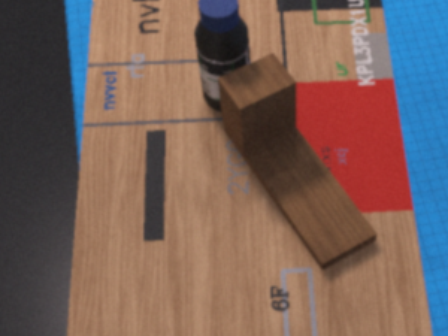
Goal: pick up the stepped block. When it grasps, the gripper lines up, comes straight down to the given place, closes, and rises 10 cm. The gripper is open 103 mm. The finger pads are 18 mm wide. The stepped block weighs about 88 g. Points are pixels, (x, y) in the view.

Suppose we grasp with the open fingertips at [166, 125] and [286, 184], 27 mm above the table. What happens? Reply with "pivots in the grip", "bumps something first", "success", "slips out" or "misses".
misses
